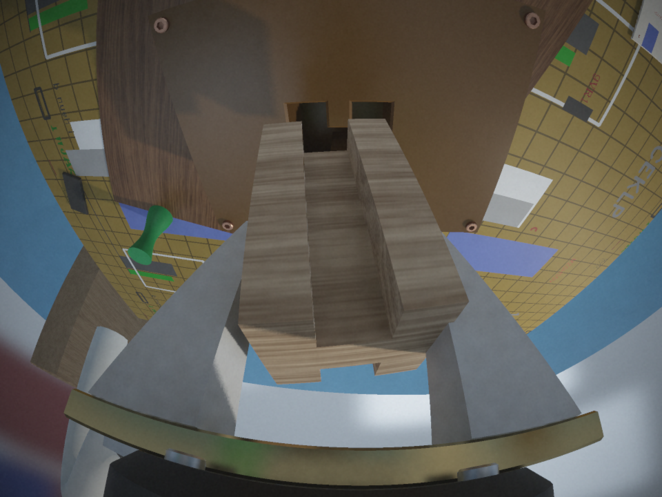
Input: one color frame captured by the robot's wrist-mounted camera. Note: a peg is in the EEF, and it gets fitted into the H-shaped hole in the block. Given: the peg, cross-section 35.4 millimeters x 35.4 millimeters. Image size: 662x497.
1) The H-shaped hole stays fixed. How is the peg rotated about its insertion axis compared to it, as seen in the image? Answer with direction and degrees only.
clockwise 3 degrees
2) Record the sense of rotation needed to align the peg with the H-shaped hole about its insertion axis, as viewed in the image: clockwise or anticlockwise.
anticlockwise
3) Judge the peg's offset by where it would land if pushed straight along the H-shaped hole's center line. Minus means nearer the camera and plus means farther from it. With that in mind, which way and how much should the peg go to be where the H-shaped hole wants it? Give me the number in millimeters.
+7 mm
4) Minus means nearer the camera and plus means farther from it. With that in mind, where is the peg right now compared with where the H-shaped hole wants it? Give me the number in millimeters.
-7 mm
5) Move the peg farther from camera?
Yes
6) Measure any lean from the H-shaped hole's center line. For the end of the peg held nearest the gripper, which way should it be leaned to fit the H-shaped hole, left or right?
left
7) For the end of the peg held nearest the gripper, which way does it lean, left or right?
right
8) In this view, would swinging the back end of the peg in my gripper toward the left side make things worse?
No
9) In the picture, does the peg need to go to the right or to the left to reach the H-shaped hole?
It needs to go to the right.
